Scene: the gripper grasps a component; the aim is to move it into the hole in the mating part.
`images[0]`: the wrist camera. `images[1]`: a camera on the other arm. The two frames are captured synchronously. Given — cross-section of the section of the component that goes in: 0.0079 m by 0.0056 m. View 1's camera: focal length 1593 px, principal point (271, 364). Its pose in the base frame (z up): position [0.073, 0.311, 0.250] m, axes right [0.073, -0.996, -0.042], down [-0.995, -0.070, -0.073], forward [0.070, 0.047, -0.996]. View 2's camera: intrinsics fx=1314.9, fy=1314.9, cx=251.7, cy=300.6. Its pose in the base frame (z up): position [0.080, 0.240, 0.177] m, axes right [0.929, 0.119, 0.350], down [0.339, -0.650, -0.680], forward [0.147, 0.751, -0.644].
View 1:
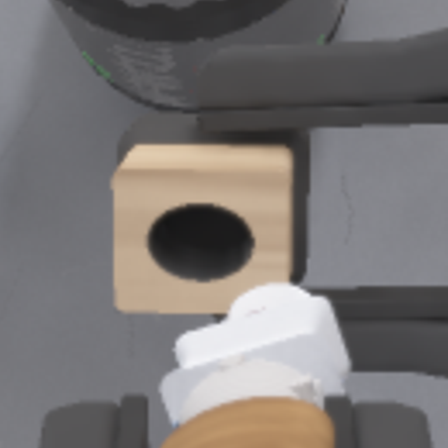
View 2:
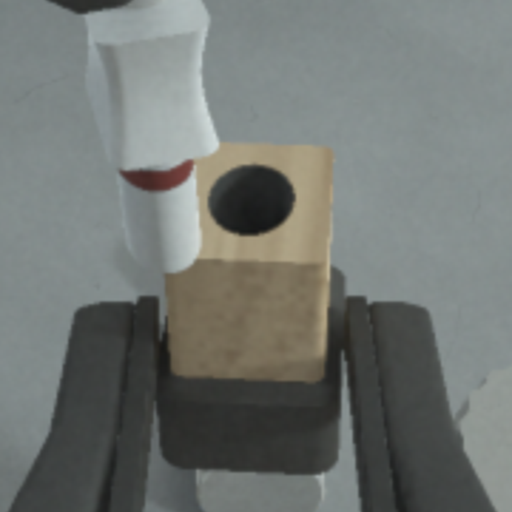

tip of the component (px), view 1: (270, 314)
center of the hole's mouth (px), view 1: (200, 242)
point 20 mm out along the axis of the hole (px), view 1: (178, 302)
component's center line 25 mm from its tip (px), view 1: (251, 417)
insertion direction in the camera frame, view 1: [0.04, -0.29, 0.95]
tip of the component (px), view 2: (163, 242)
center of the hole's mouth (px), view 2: (251, 199)
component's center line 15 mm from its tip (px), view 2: (144, 71)
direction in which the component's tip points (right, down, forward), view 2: [0.04, 0.75, 0.66]
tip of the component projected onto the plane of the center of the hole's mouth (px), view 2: (164, 245)
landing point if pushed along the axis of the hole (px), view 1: (270, 314)
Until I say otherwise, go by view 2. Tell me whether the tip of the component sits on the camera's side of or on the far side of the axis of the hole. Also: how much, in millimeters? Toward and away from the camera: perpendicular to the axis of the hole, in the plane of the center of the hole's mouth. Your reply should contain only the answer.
camera's side, 5.2 mm
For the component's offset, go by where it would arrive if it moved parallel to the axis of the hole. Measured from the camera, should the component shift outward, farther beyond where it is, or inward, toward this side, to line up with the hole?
Outward
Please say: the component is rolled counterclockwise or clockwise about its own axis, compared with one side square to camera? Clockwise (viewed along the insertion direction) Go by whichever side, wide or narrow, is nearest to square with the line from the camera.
counterclockwise
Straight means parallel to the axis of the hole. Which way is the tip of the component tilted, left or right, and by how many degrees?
Right, 2 degrees
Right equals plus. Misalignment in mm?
-6.9 mm
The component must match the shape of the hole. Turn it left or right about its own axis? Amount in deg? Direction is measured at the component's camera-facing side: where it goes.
left, 19°
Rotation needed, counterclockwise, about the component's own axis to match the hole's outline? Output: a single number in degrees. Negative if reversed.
-19
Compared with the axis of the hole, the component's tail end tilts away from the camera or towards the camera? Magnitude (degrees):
away, 1°
